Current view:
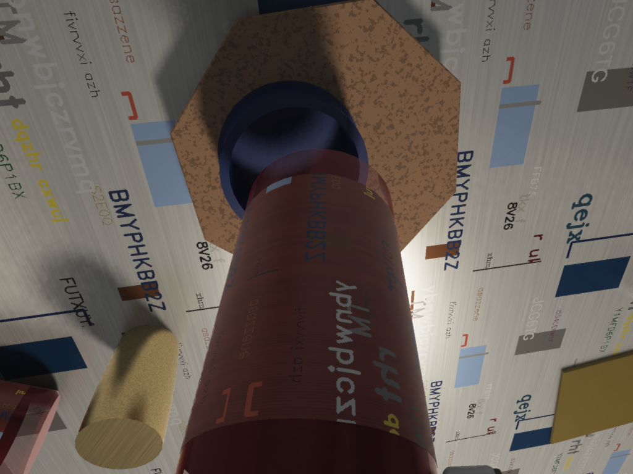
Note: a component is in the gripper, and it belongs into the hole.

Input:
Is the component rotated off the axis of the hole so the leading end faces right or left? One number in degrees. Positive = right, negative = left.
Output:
+13
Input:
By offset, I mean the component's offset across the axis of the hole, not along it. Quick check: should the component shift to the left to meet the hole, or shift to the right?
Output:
It should shift to the left.
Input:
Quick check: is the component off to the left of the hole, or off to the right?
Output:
It's off to the right.
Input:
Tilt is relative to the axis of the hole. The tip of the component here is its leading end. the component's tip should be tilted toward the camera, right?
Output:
no
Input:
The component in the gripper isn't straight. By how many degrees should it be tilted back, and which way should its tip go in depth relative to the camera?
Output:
10°, tip away from the camera
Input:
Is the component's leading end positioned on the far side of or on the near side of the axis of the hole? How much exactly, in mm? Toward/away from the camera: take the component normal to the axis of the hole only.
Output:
far side, 6 mm
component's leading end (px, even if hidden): (320, 208)
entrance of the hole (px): (295, 174)
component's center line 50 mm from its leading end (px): (313, 343)
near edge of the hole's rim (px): (274, 110)
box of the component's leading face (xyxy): [255, 151, 384, 253]
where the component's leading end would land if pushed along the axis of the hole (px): (312, 186)
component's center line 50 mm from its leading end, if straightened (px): (355, 306)
